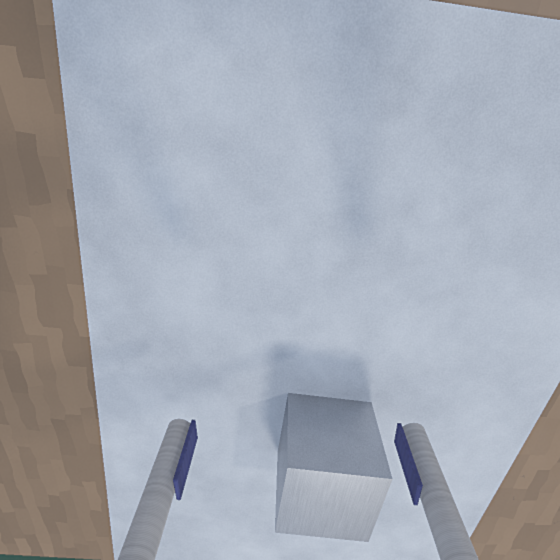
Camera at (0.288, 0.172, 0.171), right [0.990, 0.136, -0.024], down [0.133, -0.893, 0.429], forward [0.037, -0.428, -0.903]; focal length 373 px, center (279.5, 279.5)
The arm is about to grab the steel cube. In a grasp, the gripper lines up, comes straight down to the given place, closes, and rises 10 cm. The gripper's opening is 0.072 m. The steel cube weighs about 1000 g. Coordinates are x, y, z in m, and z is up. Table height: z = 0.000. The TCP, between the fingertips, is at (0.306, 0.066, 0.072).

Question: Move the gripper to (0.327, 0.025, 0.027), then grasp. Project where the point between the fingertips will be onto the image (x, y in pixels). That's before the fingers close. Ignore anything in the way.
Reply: (321, 423)

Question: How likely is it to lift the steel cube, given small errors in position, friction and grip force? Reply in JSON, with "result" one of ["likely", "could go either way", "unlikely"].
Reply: {"result": "unlikely"}

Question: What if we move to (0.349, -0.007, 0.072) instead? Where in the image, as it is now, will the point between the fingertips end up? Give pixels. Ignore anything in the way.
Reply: (365, 558)

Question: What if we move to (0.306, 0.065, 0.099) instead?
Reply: (296, 500)

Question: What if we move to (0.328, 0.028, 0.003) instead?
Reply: (321, 388)

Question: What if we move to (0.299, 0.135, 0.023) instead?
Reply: (302, 208)
